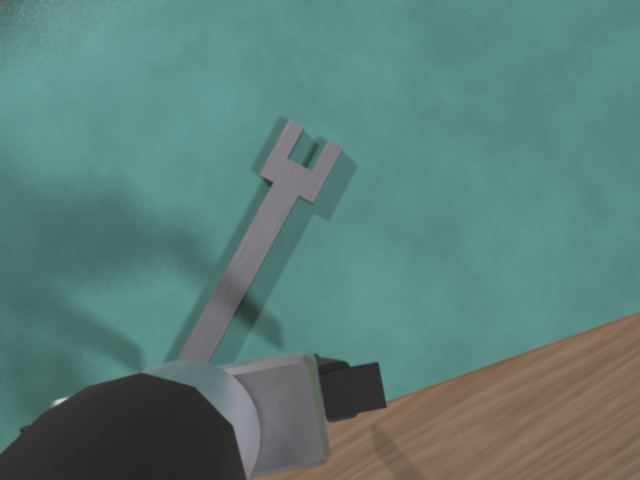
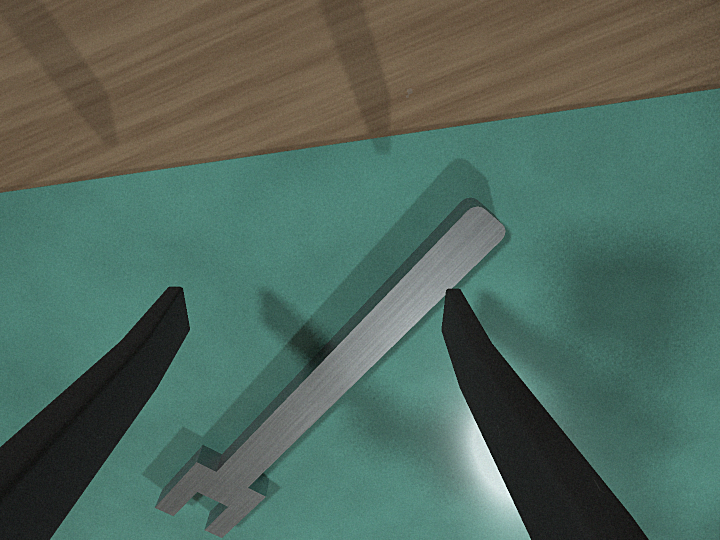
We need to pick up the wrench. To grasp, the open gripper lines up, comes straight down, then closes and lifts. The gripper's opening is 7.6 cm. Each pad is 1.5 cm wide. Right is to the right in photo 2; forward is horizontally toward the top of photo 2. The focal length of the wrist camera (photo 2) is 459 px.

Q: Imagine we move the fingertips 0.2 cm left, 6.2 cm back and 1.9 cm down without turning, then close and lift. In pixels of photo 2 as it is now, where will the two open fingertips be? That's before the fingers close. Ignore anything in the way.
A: (224, 420) and (417, 420)

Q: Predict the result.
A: The fingers miss it, and close on air.

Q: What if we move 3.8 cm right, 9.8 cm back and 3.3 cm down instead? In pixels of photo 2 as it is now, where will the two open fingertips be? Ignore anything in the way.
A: (329, 455) and (495, 455)

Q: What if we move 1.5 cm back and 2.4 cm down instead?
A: (215, 311) and (427, 312)

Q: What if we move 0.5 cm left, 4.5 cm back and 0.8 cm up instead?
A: (186, 441) and (420, 441)

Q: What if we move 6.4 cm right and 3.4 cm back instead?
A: (399, 396) and (626, 396)
